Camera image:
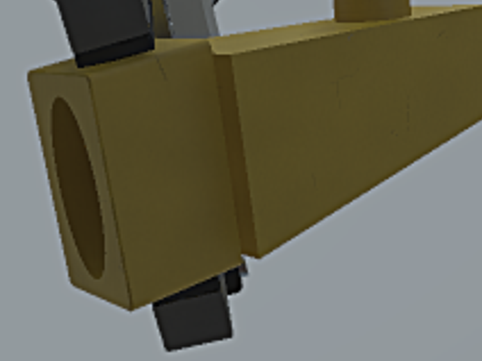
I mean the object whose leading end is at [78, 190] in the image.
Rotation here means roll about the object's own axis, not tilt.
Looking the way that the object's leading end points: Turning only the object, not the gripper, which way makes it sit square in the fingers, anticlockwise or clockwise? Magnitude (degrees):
Anticlockwise, 2°
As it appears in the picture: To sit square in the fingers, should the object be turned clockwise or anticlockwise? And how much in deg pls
Clockwise, 2°
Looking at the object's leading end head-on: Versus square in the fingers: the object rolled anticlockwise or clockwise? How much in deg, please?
Anticlockwise, 2°
